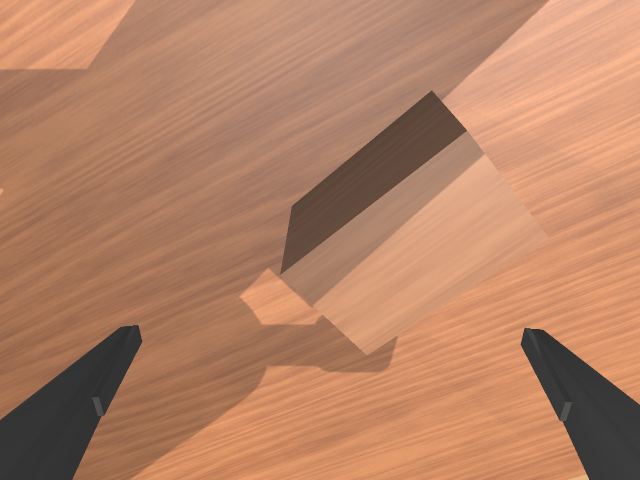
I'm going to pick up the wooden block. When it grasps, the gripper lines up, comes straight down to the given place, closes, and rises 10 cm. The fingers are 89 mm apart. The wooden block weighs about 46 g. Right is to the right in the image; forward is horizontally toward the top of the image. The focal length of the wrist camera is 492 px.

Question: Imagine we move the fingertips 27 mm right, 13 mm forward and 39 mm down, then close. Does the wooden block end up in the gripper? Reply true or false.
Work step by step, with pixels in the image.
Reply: Open fingertips: (271, 212) and (578, 213)
Their height above the table: 13 mm
Way in: clear.
The fingers overlap it by 28 mm from their tips.
Width at the pads: 44 mm
Once gripped, the pads press on it about 25° from head-on.
Weight: about 46 g
Center of mass: (400, 219), 3 mm horizontally from the middle of where it's gripped
The pads can hold that.
Answer: true

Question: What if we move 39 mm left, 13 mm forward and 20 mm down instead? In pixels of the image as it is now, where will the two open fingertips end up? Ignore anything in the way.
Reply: (12, 240) and (353, 241)

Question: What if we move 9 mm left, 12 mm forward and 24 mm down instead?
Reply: (130, 237) and (464, 239)

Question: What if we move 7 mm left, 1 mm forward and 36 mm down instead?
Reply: (157, 253) and (456, 254)
